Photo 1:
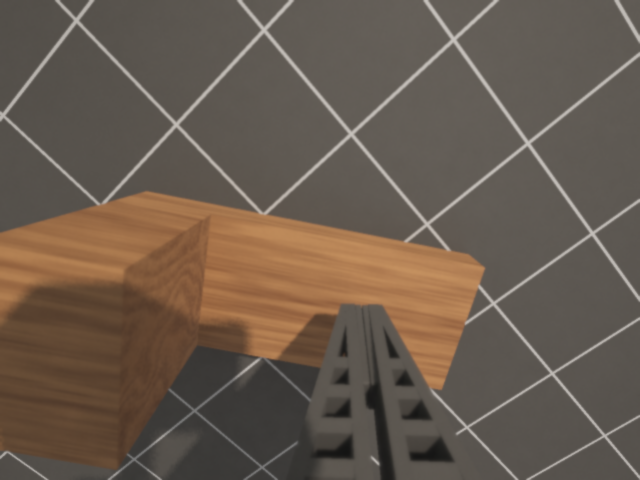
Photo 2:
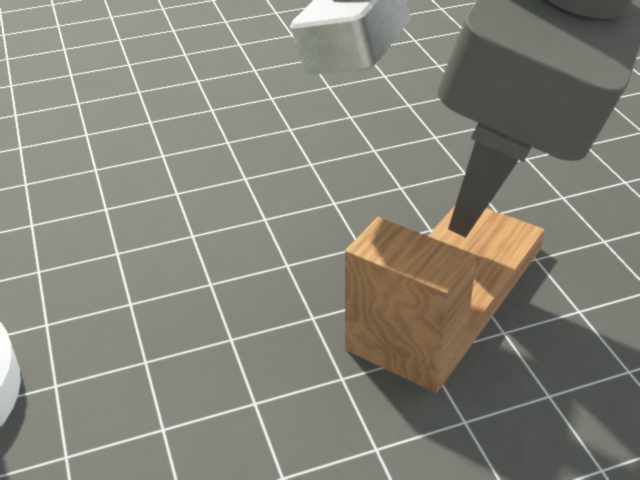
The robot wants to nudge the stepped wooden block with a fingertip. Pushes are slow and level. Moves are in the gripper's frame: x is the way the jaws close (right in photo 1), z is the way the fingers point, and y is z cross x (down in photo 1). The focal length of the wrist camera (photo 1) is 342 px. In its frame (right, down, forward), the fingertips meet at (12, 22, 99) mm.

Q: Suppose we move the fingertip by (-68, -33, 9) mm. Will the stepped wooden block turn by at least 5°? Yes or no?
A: Yes

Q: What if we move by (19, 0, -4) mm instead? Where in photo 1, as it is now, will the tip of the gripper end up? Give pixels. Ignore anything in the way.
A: (428, 328)

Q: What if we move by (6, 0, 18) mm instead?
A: (373, 279)

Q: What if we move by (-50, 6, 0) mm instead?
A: (191, 326)

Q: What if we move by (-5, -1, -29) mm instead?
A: (349, 410)

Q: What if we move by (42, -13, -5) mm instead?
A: (530, 296)

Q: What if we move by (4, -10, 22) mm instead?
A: (370, 246)
